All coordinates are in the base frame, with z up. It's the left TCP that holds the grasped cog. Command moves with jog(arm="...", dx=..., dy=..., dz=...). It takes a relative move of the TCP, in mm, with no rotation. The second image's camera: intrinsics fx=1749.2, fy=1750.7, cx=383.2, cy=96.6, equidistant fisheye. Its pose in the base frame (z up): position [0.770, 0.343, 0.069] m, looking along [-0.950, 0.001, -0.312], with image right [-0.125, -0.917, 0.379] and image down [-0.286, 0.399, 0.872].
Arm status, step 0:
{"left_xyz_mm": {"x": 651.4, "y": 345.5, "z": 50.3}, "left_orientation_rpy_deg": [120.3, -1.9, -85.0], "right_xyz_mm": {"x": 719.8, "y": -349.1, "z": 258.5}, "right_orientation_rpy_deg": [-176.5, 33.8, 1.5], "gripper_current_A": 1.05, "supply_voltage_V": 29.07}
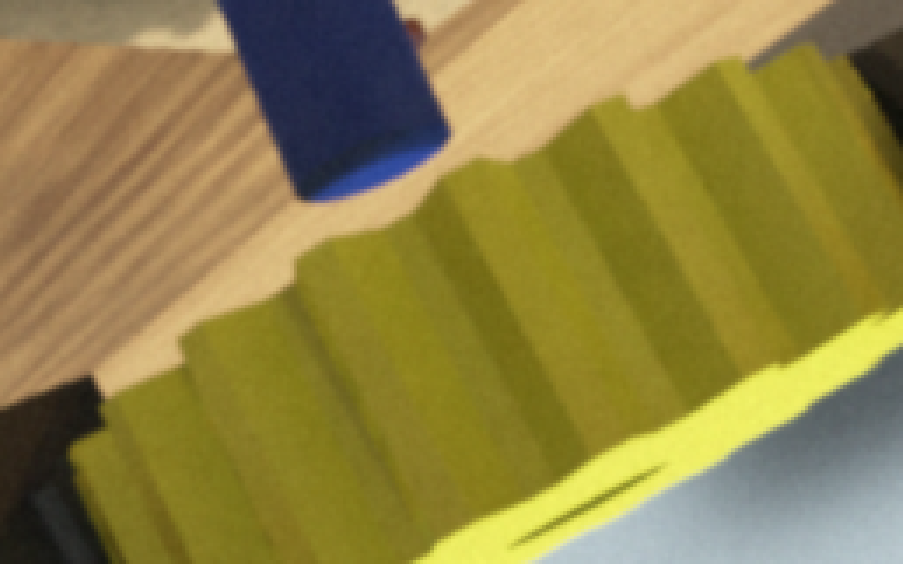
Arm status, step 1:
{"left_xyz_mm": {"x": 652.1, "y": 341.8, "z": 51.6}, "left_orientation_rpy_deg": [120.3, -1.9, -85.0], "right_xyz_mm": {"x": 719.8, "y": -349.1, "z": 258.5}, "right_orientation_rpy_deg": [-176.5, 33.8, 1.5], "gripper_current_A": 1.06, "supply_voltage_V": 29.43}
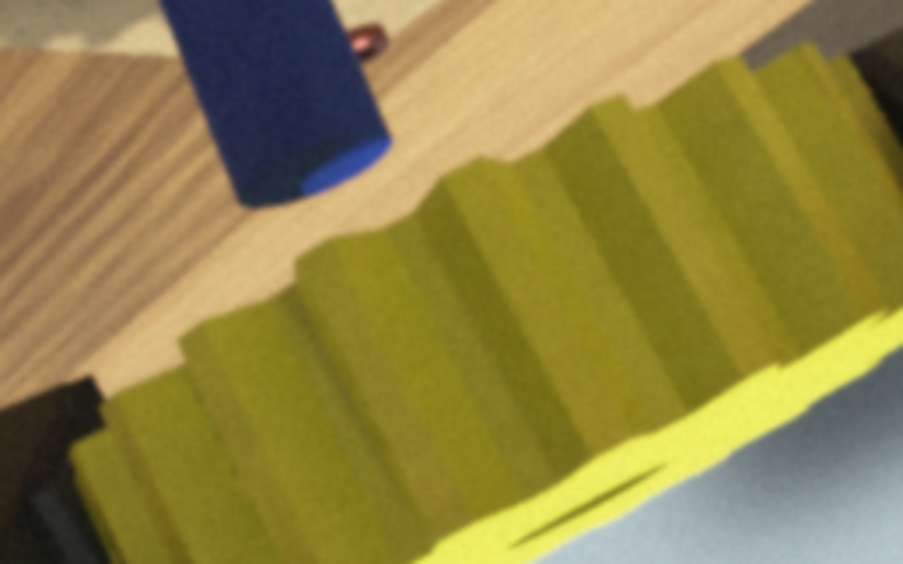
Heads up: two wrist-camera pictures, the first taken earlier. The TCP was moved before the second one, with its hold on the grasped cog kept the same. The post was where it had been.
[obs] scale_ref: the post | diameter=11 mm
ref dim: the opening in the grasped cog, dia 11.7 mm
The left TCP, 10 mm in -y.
jog(arm="left", dx=0.0, dy=-10.0, dz=0.0)
